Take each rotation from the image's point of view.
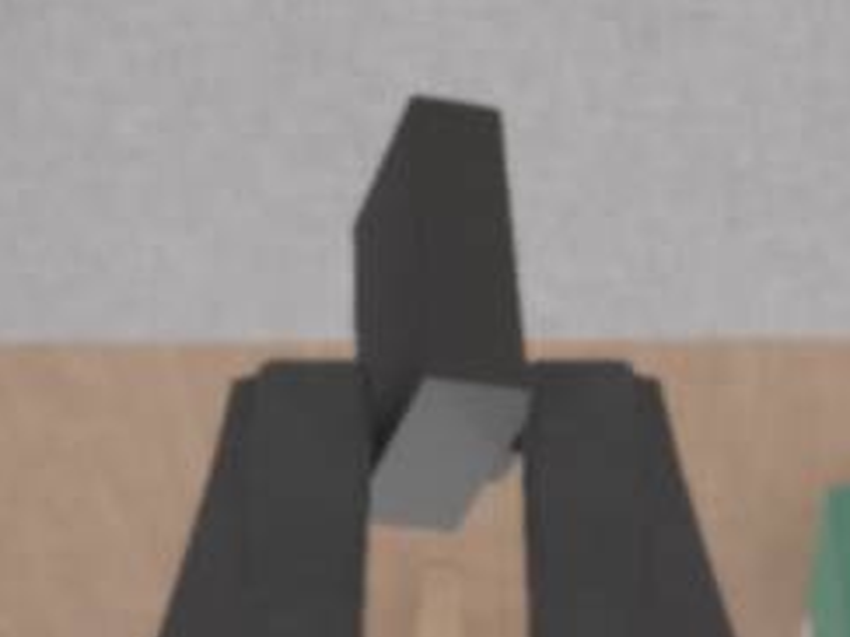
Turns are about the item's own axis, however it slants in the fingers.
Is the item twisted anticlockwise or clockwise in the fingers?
clockwise
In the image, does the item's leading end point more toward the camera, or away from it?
away
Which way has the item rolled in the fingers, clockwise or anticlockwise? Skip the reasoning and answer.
clockwise
